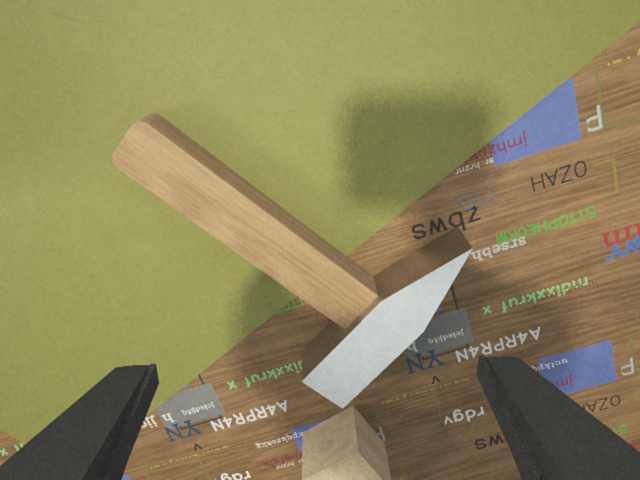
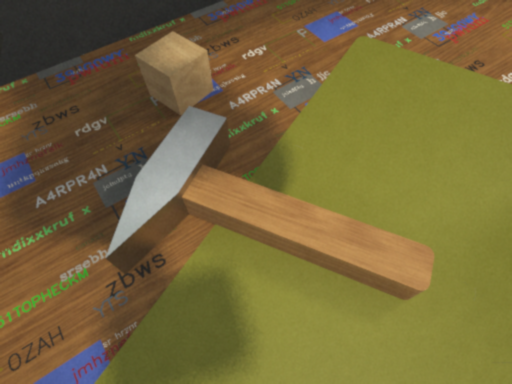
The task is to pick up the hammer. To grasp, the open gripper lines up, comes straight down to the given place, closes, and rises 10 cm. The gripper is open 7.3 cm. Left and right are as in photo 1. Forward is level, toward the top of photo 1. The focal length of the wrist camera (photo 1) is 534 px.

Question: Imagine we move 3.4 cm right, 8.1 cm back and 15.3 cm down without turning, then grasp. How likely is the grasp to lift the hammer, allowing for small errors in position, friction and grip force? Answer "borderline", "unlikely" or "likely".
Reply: borderline

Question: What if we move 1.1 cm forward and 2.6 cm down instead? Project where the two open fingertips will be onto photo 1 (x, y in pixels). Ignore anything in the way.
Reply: (178, 279) and (454, 273)

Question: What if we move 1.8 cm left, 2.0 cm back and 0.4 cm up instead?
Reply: (85, 454) and (395, 446)

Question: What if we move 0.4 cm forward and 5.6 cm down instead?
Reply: (202, 252) and (428, 247)

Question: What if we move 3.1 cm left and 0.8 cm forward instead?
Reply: (13, 345) and (342, 337)
